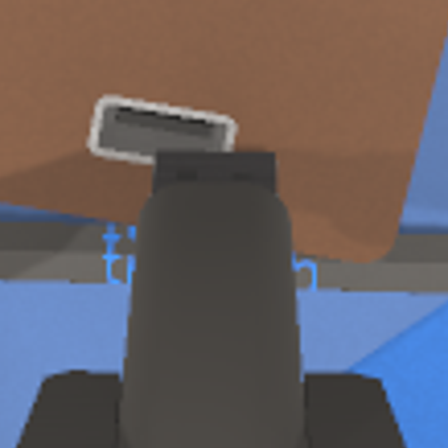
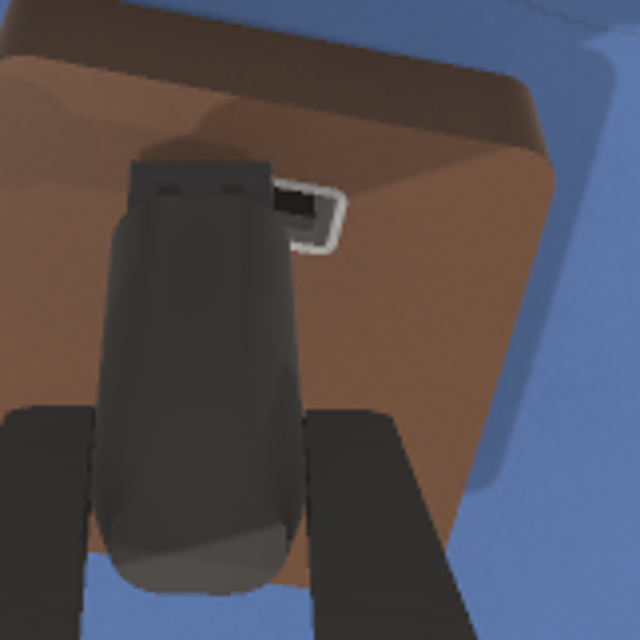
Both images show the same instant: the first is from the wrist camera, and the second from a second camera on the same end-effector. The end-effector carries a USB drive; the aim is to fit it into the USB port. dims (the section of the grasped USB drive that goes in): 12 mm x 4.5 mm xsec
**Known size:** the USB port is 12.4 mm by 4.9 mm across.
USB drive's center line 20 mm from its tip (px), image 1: (213, 272)
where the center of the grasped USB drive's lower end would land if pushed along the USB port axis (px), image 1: (214, 164)
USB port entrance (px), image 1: (162, 135)
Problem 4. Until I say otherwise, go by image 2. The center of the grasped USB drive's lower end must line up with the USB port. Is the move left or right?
right
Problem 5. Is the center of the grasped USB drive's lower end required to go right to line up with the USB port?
yes
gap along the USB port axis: 1.3 mm
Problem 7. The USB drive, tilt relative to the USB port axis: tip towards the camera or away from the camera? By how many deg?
0 deg
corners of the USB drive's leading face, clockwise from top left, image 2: (130, 158), (272, 160), (271, 207), (130, 205)
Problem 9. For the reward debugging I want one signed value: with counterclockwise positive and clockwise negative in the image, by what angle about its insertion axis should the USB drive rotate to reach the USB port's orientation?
-11°
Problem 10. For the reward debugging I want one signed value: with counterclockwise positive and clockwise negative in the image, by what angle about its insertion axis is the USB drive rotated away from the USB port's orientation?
11°
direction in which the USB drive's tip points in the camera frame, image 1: [-0.01, -0.29, 0.96]
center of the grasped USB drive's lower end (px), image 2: (201, 183)
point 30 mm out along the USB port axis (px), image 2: (261, 393)
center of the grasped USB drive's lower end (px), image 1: (215, 170)
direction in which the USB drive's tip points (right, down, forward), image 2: [-0.01, -0.29, 0.96]
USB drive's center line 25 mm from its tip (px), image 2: (199, 331)
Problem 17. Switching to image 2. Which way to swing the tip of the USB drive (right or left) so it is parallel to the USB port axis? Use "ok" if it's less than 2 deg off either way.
ok
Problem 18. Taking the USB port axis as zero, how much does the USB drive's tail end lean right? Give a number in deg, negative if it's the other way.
1
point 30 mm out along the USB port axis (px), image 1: (158, 290)
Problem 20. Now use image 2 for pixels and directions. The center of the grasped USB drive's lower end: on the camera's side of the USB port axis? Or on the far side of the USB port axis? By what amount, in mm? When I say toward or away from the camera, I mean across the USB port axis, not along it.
3.1 mm to the camera's side
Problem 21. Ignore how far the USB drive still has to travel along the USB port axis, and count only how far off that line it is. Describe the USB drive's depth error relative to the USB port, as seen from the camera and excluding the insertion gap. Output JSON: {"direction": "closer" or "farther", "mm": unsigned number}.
{"direction": "closer", "mm": 3.1}
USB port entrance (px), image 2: (261, 210)
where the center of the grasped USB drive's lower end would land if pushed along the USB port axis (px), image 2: (201, 176)
